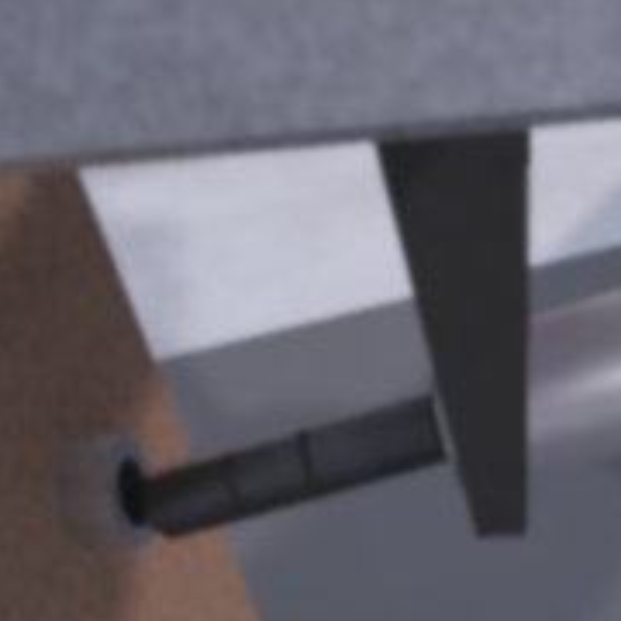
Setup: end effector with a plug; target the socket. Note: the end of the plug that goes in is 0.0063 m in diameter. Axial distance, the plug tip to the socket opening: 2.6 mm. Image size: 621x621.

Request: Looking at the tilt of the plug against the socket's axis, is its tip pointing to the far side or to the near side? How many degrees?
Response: 1° to the far side
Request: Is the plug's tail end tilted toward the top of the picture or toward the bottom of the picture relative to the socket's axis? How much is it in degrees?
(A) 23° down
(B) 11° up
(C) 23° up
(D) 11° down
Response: B
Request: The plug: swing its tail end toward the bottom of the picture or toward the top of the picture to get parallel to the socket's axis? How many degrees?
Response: 11° down
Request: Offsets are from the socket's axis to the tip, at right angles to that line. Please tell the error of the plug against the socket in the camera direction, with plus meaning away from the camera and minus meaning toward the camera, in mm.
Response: -1.8 mm
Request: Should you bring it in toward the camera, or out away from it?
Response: Out away from it
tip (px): (153, 511)
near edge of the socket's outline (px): (118, 494)
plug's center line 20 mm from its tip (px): (345, 454)
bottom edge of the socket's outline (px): (139, 528)
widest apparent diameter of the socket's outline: 72 px
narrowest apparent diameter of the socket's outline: 30 px
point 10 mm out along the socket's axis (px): (230, 486)
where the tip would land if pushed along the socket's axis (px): (128, 512)
